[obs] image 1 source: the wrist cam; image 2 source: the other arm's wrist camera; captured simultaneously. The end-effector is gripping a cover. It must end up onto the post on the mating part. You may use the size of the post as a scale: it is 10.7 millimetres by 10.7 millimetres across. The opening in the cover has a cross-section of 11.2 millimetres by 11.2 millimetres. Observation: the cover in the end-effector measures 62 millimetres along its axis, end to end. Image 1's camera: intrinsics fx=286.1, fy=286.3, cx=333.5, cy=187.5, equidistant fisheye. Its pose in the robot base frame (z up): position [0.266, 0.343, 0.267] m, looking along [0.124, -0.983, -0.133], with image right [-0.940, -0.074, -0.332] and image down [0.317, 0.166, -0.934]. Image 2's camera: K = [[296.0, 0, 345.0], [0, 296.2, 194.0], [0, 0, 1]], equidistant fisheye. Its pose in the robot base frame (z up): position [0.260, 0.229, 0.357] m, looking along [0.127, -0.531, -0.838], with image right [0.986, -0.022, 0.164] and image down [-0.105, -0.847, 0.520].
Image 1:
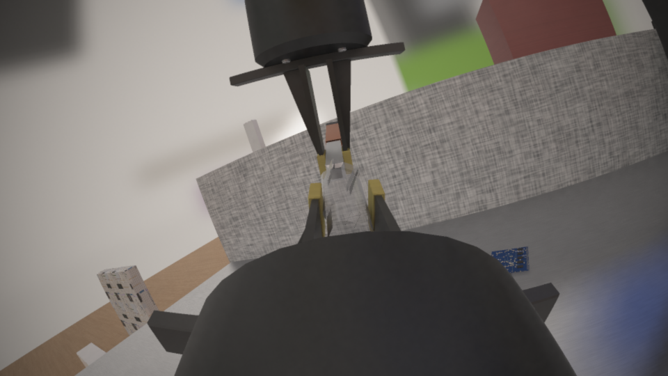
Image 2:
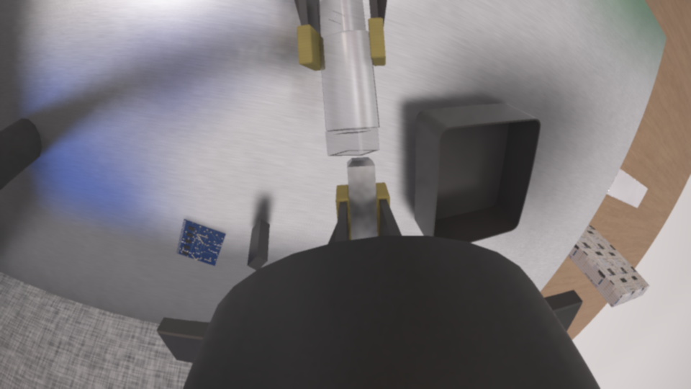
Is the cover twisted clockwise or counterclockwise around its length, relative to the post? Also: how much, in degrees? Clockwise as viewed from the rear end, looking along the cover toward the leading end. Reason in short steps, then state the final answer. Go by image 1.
Across its leading end, its midline runs from x=327, y=170 to x=353, y=178
Matched to the post, that would run from x=326, y=177 to x=354, y=172
So it's rolled about 31° clockwise
Answer: Clockwise, 31°

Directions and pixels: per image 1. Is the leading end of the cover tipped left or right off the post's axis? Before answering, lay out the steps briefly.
Leading end at x=340, y=174
50 mm back along its center line: x=348, y=221
If it were straight, that would be at x=344, y=218
The difference has a component of 3.5 px right
At about 2.41 px/mm, that's 3.5 / 2.41 = 1.5 mm
Its rear end leans asin(1.5 / 50) = 2° that way, so its leading end points left
Answer: Left

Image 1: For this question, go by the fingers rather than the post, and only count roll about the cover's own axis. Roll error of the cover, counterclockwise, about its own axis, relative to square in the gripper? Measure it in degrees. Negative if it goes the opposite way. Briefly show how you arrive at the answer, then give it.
Across its leading end, its midline runs from x=327, y=170 to x=353, y=178
Square in the fingers, that would run from x=326, y=175 to x=354, y=173
So it's rolled about 23° clockwise
Answer: -23
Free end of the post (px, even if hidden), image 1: x=336, y=173
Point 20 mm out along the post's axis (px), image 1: x=337, y=187
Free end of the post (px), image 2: x=360, y=158
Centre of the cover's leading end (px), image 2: x=354, y=152
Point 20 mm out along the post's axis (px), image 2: x=357, y=108
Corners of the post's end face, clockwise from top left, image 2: x=351, y=157, x=368, y=156, x=369, y=159, x=351, y=160
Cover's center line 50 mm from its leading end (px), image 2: x=342, y=29
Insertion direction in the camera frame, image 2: [0.06, 0.95, 0.29]
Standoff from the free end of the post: 2.6 mm
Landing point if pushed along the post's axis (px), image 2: x=354, y=159
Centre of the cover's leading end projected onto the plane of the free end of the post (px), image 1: x=340, y=173
